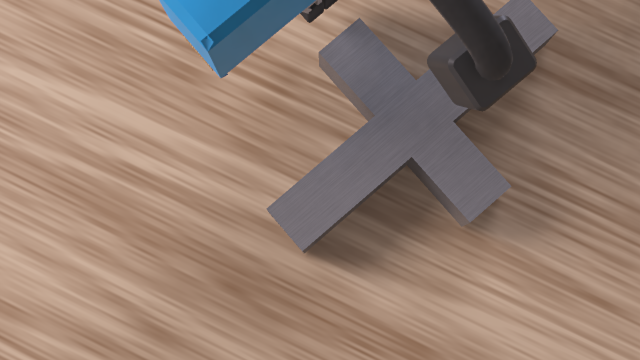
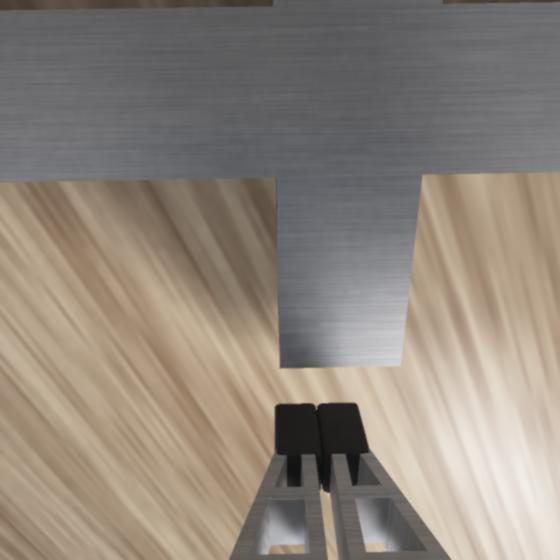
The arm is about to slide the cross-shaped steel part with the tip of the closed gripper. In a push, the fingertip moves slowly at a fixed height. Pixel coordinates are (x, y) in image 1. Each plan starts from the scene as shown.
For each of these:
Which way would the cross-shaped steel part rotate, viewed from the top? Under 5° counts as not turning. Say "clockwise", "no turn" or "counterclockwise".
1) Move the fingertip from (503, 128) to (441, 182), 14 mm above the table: clockwise
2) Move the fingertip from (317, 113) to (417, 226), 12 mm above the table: counterclockwise
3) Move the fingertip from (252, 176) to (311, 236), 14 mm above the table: counterclockwise
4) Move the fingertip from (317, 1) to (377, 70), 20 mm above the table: no turn
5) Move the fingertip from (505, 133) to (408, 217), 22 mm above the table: clockwise
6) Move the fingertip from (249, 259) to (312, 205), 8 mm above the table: no turn
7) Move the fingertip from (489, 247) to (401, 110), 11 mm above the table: no turn
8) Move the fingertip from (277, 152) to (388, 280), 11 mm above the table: counterclockwise
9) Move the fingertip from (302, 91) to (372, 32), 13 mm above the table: clockwise
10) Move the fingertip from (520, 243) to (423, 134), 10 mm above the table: no turn
